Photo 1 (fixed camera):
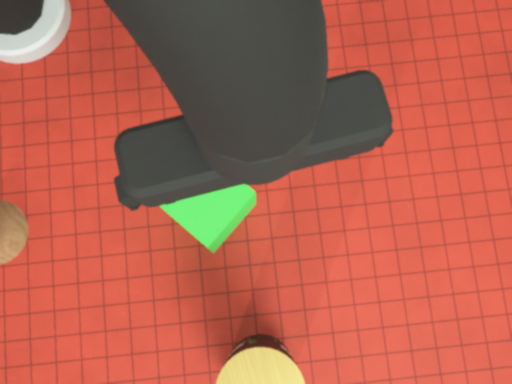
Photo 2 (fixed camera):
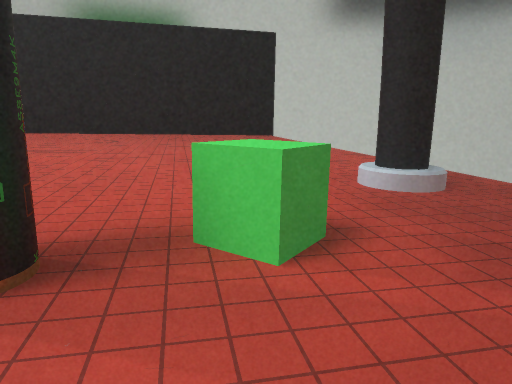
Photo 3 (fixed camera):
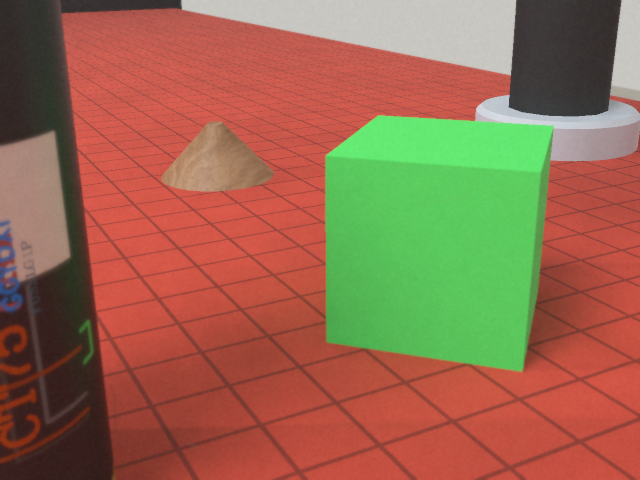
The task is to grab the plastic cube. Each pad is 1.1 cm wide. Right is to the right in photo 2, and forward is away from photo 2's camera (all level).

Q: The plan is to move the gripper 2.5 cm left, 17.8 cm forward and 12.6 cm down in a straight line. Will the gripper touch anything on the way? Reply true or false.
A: true
